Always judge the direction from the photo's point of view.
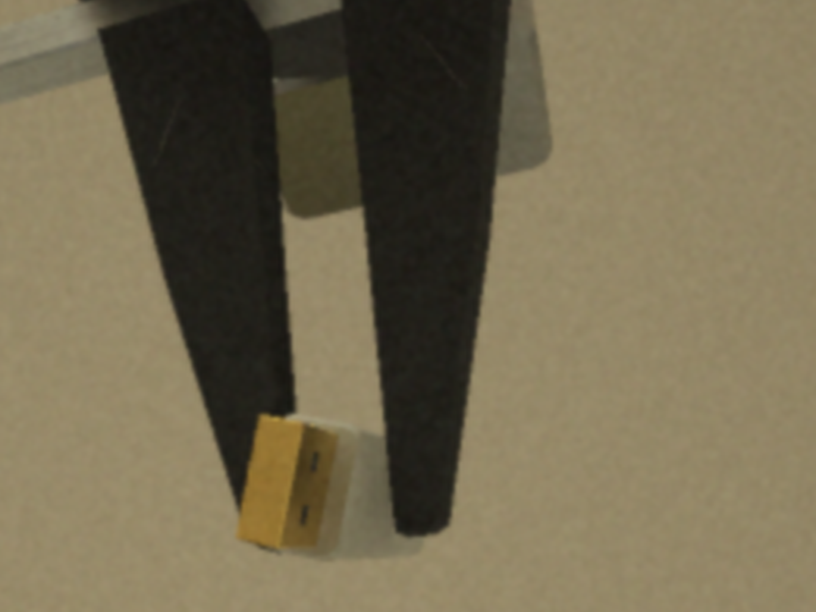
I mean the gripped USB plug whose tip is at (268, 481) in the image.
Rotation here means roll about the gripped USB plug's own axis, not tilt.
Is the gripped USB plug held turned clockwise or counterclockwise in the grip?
Clockwise
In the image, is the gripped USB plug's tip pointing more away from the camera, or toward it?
Toward
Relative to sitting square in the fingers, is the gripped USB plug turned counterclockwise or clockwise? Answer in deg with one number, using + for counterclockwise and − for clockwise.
-19
